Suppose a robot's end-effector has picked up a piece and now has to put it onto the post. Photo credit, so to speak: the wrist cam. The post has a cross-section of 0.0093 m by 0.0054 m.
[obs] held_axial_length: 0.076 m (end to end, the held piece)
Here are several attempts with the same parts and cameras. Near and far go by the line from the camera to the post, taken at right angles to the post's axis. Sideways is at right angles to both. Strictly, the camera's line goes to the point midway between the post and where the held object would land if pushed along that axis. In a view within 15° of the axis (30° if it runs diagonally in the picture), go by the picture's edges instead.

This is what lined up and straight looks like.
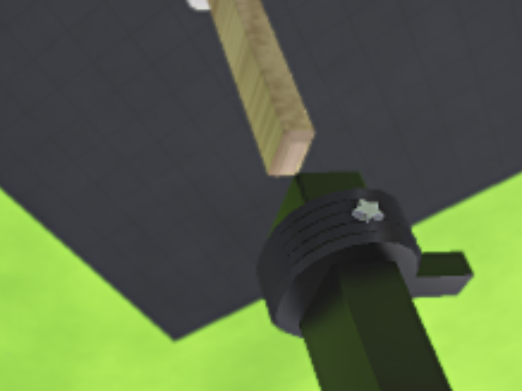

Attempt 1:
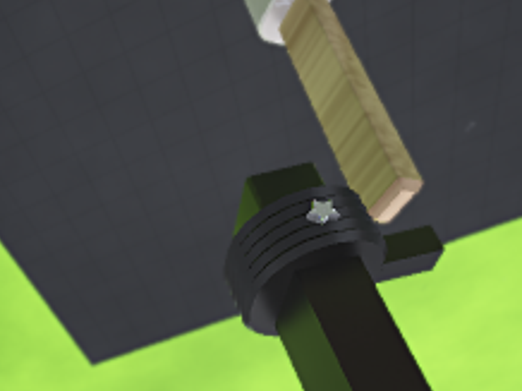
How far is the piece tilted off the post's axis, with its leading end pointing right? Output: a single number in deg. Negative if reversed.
-4

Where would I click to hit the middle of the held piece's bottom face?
(270,202)

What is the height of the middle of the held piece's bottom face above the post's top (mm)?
2 mm

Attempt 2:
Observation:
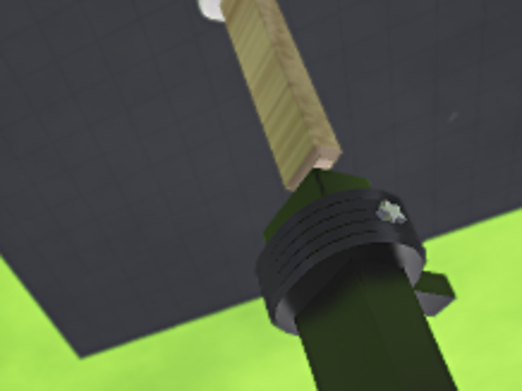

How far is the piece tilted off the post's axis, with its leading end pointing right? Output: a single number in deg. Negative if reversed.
0

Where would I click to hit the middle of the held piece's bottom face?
(312,206)

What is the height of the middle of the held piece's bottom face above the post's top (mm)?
7 mm
